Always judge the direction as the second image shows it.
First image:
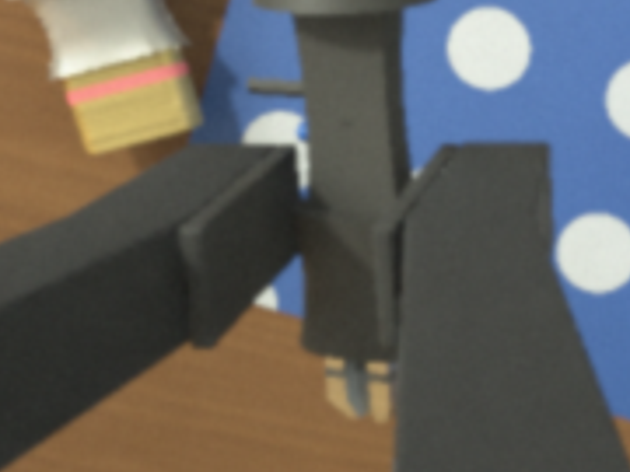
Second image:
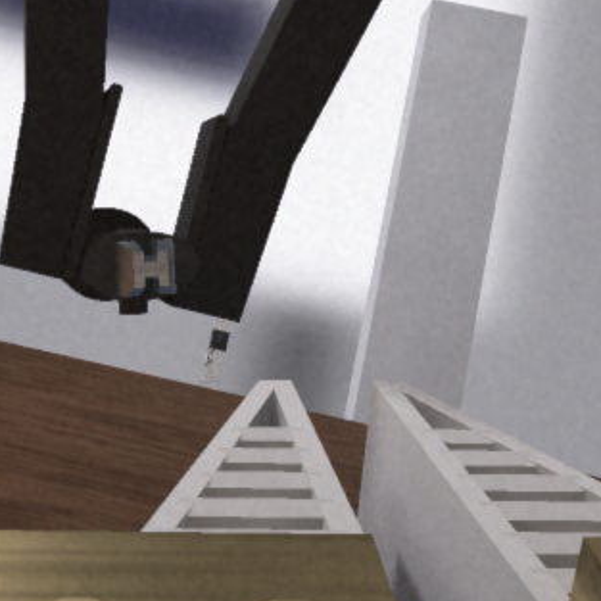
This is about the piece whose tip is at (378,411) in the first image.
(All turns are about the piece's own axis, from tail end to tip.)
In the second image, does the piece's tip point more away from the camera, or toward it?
Toward

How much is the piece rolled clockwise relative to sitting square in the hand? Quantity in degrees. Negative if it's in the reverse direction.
-17

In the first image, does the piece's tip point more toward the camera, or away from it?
Away
